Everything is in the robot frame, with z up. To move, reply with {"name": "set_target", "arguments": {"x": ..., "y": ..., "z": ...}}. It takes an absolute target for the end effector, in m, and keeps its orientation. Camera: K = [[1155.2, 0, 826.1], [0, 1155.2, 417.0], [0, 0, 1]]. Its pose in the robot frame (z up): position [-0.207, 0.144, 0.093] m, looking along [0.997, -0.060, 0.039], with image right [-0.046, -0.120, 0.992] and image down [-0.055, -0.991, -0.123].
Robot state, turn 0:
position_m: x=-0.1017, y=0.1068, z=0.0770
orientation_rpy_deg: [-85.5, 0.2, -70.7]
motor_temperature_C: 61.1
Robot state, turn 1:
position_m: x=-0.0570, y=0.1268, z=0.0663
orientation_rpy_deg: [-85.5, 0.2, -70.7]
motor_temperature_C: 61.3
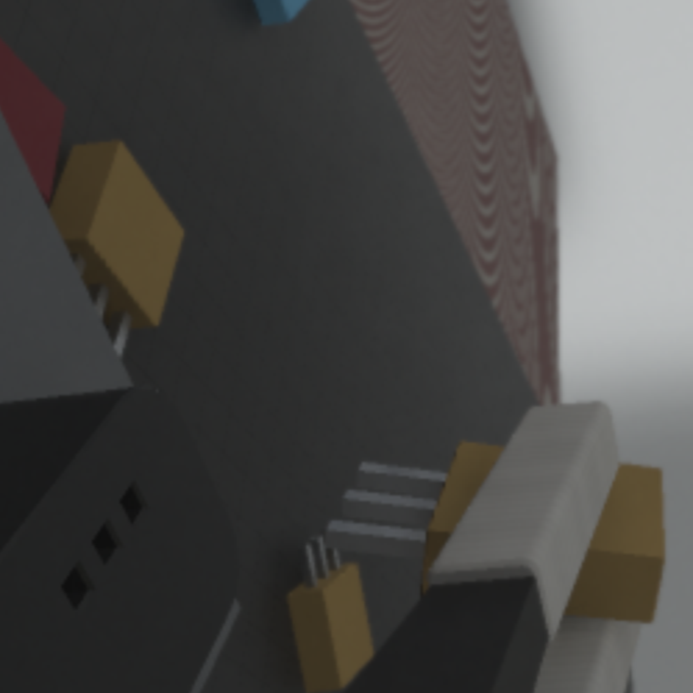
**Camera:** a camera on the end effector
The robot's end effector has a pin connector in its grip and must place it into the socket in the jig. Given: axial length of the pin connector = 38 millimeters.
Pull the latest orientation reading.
[-85.5, 0.2, -70.7]
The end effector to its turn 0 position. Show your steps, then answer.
Now at x=-0.0570, y=0.1268, z=0.0663
Move by x=-0.0447, y=-0.0200, z=0.0107
x: -0.0570 - 0.0447 = -0.1017
y: 0.1268 - 0.0200 = 0.1068
z: 0.0663 + 0.0107 = 0.0770
Answer: {"name": "set_target", "arguments": {"x": -0.1017, "y": 0.1068, "z": 0.0770}}
